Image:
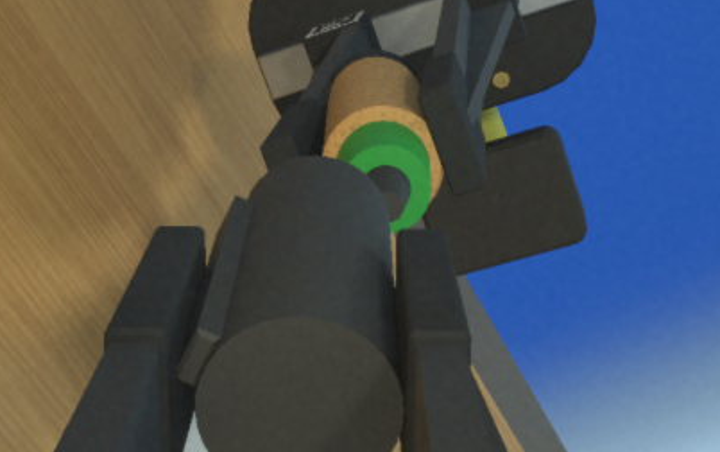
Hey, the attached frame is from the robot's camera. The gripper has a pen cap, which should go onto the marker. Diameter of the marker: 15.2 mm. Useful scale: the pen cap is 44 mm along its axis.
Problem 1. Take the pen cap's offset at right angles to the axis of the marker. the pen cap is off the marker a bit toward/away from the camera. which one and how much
away, 1.5 mm
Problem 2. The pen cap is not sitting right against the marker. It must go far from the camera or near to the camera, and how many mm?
Near to the camera, by 1.5 mm.
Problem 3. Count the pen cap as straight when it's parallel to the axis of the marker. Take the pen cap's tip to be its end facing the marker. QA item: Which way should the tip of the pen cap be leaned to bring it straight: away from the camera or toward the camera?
The tip should be leaned 6° away from the camera.
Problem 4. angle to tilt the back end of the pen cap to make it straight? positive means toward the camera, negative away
+6°
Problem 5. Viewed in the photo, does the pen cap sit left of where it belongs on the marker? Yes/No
Yes
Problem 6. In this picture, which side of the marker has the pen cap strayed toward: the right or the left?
It has strayed toward the left.
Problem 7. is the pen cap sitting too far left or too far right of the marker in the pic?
too far left
